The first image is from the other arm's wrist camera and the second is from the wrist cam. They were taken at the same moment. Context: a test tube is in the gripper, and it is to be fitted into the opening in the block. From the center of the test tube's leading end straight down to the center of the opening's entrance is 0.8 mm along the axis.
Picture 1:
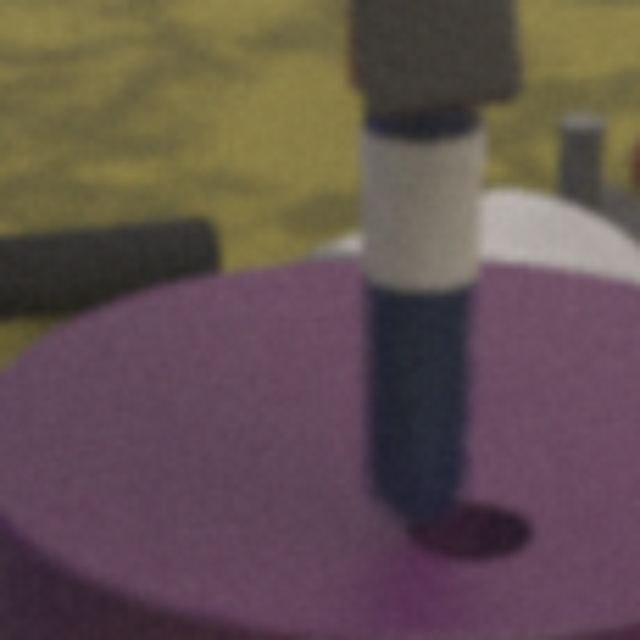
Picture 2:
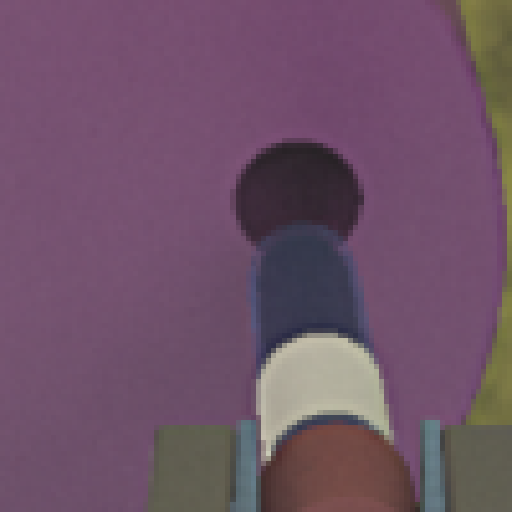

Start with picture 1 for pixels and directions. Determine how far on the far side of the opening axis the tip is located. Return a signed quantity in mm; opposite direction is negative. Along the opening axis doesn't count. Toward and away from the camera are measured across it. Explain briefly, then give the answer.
Picture 1: tip at (417, 522), opening at (470, 530)
Picture 2: tip at (299, 255), opening at (297, 200)
Let g be the gap along the axis, d the offset away from picture 1's camera, and s the offset to the right in picture 1
s ≈ -4.3 mm
In picture 1 it looks 0.6 mm out along the axis: 0.88 g + 0.47 d + 0.01 s = 0.6
In picture 2 it looks -0.1 mm across the axis (right is positive): -1.0 d + 0.09 s = -0.1
Solving: g = 0.9 mm, d = -0.3 mm
=> -0.3

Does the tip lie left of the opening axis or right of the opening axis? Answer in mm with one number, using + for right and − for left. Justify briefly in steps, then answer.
Tip at (417, 522), opening at (470, 530)
Gap along the axis ≈ 0.8 mm
Pushed straight in, it lands at (416, 531)
Its miss has a component of 53.7 px left
Scale that way ≈ 12.5 px/mm
Offset = 53.7 / 12.5 = 4.3 mm
=> -4.3

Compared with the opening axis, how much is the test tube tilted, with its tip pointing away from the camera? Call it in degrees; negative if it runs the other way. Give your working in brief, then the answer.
If it were straight, the test tube would be seen about 62° from end-on
It's seen about 60° from end-on
Its tail end leans 62 - 60 = 2° towards the camera, so its tip points away from the camera
=> 2
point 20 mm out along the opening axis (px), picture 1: (477, 295)
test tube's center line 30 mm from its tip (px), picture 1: (421, 159)
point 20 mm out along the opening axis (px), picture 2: (306, 318)
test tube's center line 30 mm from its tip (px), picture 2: (328, 451)
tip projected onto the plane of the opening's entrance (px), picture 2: (299, 250)
